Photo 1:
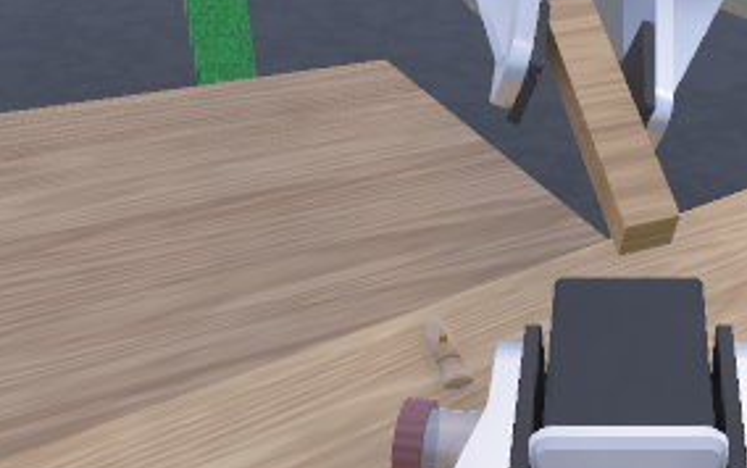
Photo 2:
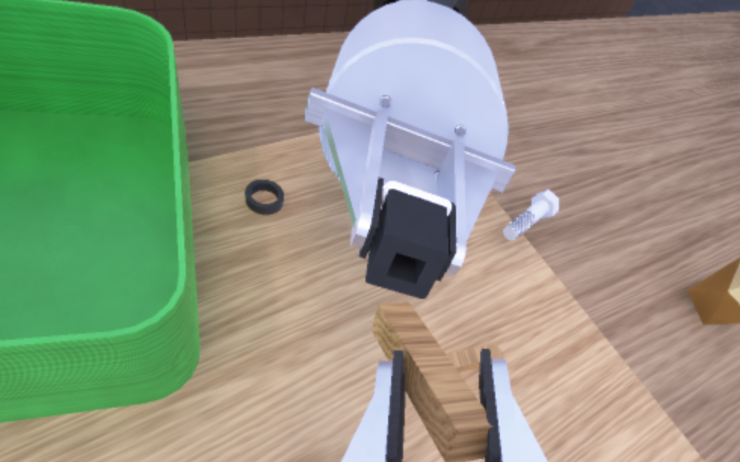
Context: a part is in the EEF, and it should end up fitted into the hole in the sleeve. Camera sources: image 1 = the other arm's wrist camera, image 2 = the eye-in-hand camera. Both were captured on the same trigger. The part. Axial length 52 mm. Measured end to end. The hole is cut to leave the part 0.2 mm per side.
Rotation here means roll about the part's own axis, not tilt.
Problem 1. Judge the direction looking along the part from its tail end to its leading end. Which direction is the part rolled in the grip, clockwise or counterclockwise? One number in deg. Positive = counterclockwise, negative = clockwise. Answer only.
-17
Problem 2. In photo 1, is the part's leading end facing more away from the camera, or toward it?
toward
